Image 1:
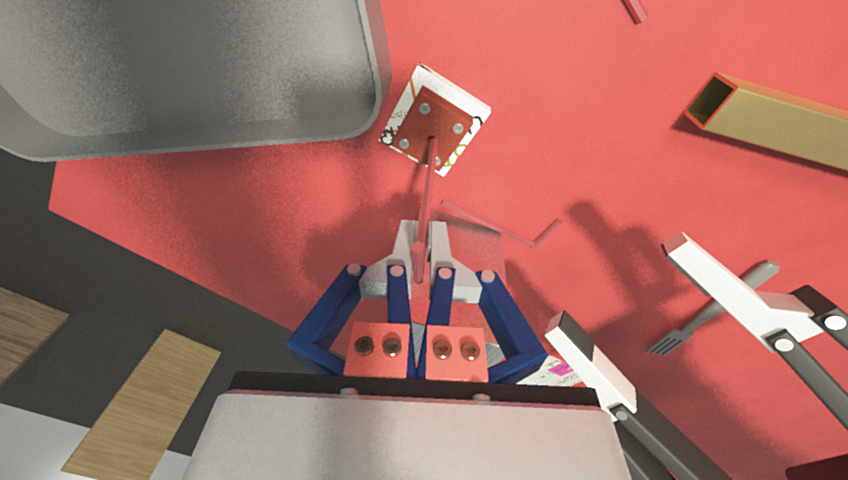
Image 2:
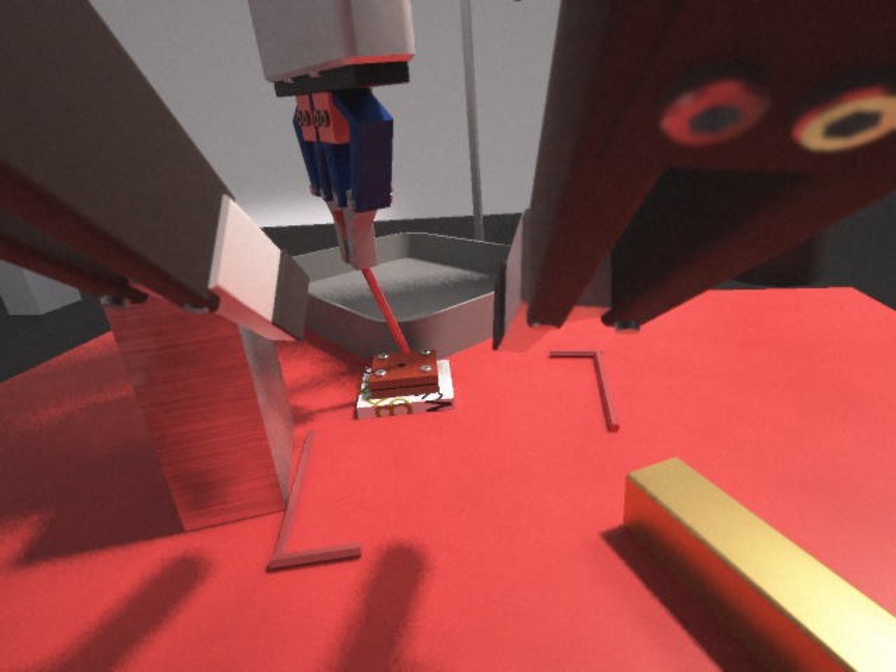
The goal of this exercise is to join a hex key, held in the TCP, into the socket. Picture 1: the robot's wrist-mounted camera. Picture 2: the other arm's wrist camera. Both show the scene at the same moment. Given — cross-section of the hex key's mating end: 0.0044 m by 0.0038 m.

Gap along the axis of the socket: 7 mm
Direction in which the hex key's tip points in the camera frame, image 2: [0.34, 0.80, 0.49]
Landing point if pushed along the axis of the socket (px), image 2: (407, 365)
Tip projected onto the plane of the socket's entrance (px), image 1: (435, 134)
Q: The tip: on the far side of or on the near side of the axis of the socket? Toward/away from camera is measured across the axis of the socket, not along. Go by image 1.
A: Near side
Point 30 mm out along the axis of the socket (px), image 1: (426, 170)
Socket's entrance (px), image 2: (400, 365)
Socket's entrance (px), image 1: (431, 139)
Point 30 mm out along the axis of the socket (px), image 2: (393, 308)
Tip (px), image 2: (406, 352)
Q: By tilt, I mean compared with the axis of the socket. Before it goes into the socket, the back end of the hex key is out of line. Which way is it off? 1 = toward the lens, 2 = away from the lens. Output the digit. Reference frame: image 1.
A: 2
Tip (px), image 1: (434, 140)
